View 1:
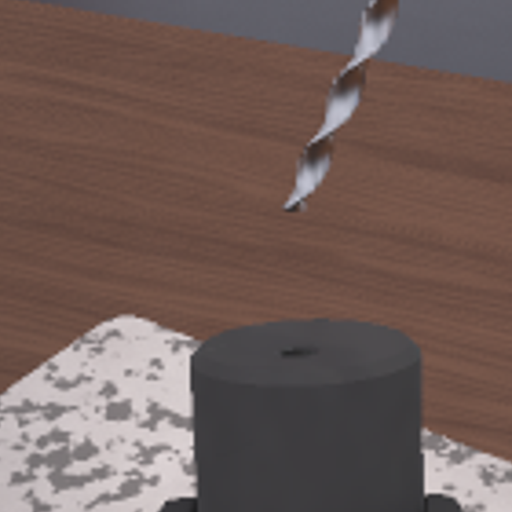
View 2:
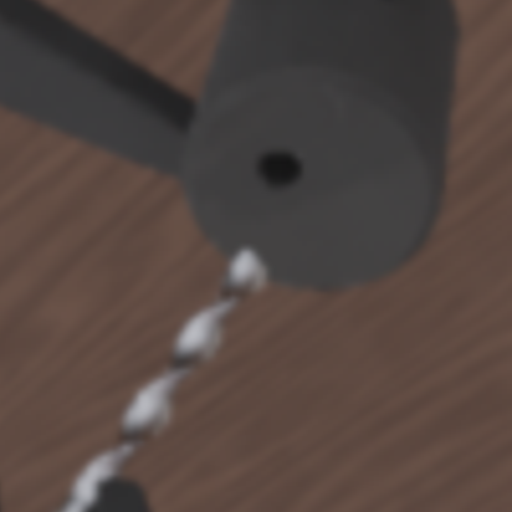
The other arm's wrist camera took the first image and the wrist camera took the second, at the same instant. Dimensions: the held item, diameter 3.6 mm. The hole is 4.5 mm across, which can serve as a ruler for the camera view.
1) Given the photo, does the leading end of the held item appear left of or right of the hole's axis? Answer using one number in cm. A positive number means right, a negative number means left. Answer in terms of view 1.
+0.01
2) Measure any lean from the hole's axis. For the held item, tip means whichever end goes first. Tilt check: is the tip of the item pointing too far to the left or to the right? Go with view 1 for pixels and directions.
left
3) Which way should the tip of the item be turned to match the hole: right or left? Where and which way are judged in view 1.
Right
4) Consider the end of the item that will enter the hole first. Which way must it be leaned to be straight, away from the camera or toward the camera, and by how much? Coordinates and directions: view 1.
Toward the camera, 17.7°
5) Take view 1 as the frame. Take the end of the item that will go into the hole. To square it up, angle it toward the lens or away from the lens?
Toward the lens
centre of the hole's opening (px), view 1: [297, 351]
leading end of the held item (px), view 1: [293, 208]
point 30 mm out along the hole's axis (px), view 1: [288, 96]
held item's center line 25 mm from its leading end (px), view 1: [379, 17]
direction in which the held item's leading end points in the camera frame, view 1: [-0.42, 0.81, 0.41]
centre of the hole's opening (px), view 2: [280, 170]
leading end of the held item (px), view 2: [255, 262]
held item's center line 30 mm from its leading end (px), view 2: [89, 499]
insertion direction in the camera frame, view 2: [0.11, -0.54, 0.84]
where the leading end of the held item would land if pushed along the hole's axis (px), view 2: [276, 170]
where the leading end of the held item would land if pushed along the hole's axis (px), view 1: [298, 351]
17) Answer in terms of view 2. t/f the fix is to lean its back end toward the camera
true
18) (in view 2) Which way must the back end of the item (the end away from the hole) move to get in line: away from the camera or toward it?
Toward it
